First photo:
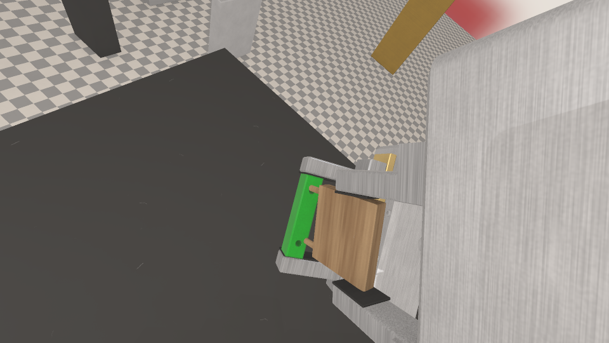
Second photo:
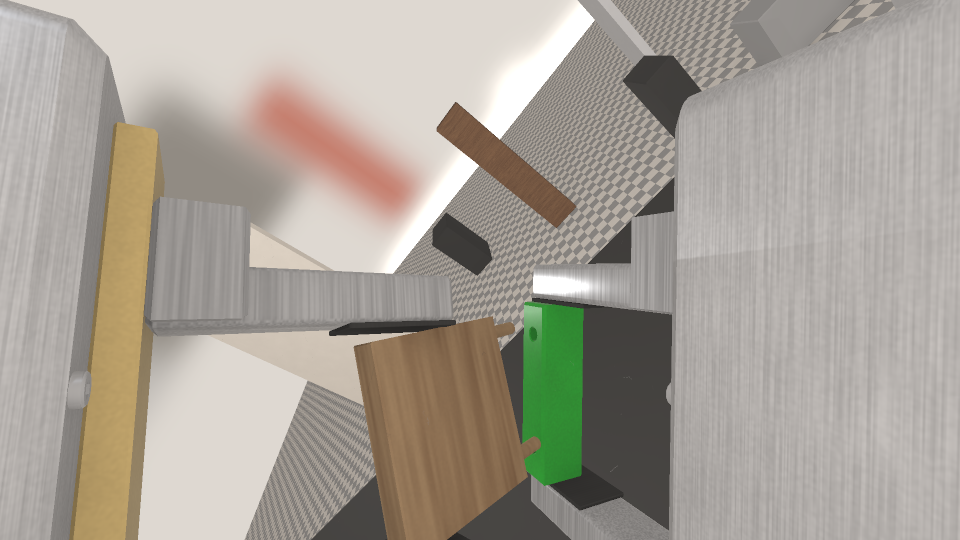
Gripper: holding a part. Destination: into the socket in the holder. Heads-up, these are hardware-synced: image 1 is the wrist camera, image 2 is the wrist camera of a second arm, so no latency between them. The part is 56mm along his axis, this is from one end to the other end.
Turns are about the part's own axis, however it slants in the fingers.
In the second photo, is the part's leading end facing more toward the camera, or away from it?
Away

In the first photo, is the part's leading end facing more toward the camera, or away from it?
Away

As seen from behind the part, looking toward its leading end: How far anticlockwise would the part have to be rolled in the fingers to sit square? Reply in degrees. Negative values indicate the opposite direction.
-2
